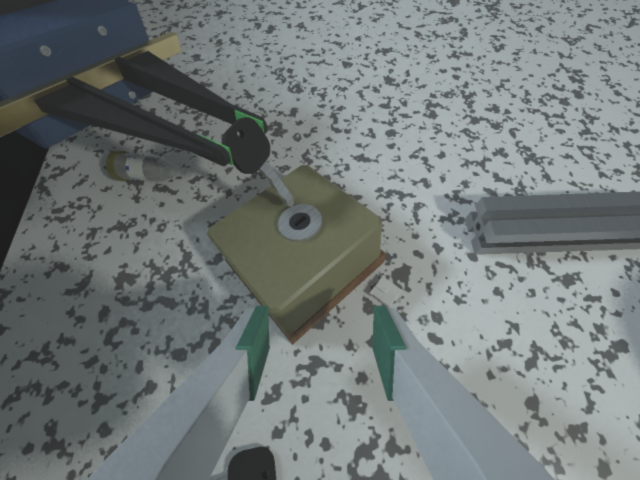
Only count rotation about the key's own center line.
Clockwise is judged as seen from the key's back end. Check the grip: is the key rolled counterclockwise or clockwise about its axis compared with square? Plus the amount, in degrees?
2° clockwise
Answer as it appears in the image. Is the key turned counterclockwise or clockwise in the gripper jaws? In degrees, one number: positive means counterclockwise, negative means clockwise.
-2
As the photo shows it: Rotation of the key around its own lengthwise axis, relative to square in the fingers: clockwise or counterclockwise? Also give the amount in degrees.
2° clockwise
